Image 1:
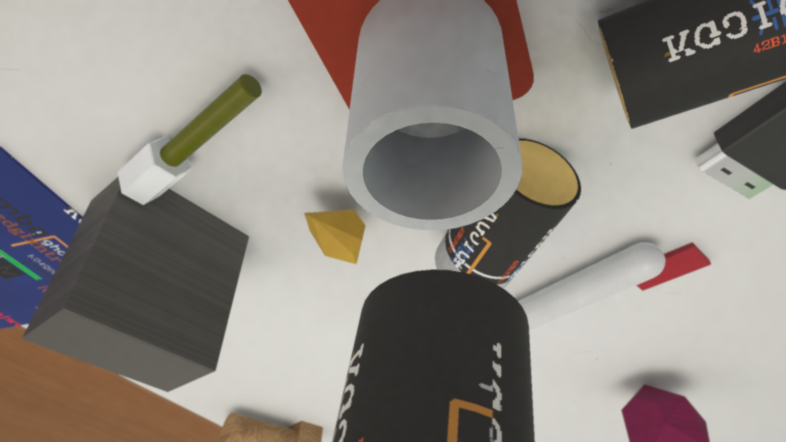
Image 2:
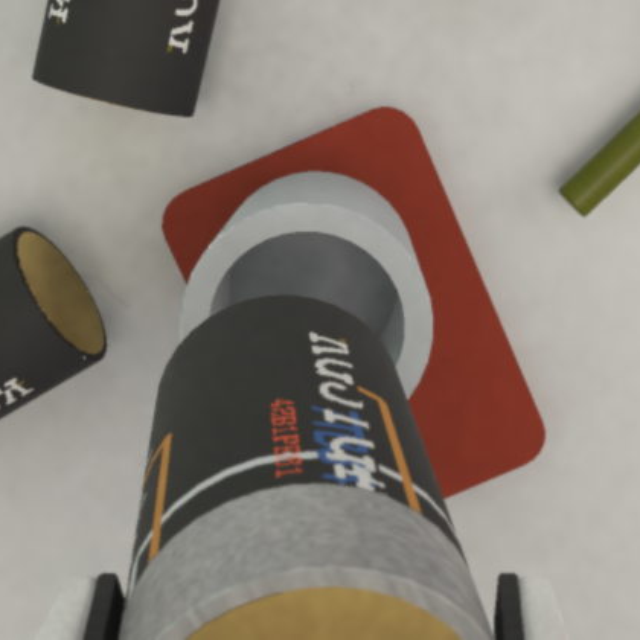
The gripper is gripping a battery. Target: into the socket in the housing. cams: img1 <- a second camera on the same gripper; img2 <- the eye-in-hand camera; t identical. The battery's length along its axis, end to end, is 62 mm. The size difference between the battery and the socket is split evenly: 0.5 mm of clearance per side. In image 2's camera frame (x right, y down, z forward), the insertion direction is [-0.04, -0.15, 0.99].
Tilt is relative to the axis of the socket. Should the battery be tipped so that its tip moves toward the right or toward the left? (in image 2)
Its tip should move toward the right.

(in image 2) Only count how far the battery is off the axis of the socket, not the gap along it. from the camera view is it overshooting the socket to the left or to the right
to the left

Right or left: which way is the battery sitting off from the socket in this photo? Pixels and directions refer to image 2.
left

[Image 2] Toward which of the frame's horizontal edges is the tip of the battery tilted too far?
Toward the top edge

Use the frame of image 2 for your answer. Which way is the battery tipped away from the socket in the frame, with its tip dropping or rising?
rising

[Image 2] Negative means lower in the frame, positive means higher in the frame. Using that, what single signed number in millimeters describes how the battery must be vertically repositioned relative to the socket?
+0.7 mm

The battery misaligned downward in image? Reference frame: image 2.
Yes
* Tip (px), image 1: (443, 324)
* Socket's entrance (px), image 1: (431, 175)
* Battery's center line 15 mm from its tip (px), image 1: (437, 392)
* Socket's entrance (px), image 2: (307, 328)
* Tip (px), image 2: (280, 409)
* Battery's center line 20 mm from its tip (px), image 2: (288, 485)
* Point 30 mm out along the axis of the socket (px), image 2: (298, 379)
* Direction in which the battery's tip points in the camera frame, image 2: [-0.14, -0.28, 0.95]
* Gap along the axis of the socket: 4.15 cm
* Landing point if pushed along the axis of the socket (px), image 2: (296, 332)
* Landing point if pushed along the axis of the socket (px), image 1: (439, 174)

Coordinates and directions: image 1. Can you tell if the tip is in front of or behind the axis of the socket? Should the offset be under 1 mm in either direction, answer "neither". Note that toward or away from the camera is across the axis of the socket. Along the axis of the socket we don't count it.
neither
